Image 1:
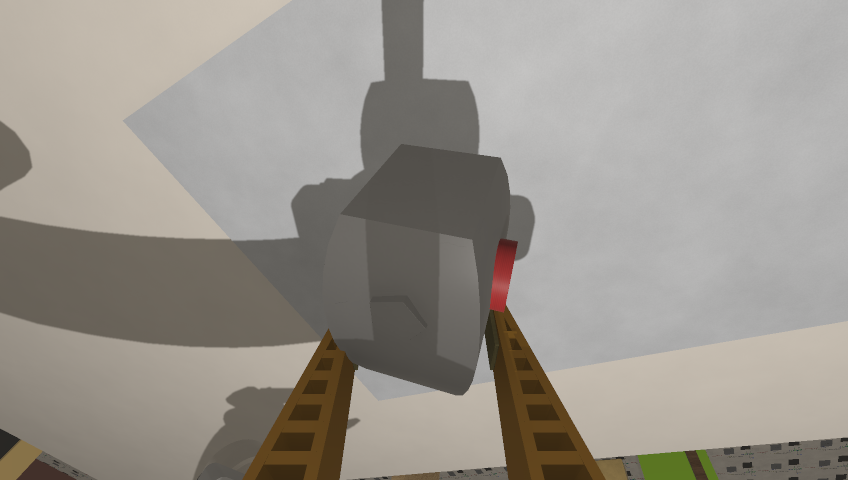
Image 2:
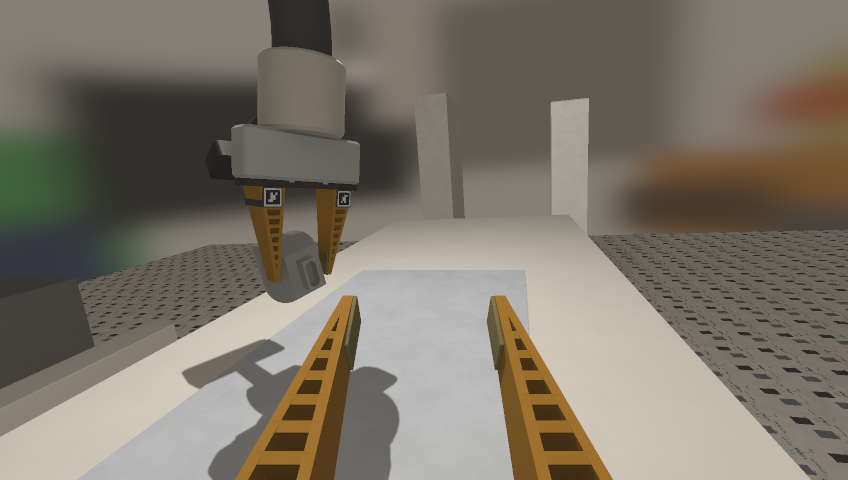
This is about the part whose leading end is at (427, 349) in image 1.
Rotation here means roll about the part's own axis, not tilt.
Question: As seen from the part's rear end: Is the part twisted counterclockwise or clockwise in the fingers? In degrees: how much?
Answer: 18° clockwise

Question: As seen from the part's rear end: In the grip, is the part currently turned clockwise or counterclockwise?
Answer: Clockwise

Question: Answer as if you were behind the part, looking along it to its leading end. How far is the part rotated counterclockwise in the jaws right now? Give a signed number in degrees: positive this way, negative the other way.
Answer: -18
